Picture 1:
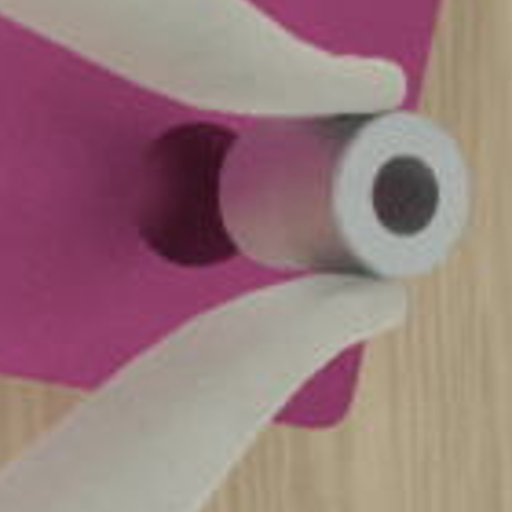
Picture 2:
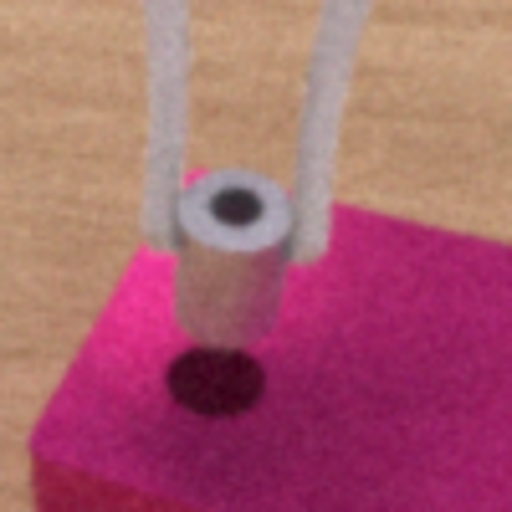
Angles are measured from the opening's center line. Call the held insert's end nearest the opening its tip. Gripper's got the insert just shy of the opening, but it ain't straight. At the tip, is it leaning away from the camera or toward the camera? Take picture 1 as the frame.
Toward
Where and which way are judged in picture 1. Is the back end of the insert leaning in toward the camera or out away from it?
away
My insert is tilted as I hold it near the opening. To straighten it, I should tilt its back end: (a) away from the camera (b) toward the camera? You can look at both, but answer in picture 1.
b
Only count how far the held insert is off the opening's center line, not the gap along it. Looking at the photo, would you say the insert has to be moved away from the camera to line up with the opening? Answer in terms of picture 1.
No
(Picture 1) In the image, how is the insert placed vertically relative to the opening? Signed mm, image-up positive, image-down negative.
+1.0 mm
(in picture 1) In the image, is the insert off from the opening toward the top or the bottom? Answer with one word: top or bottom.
top
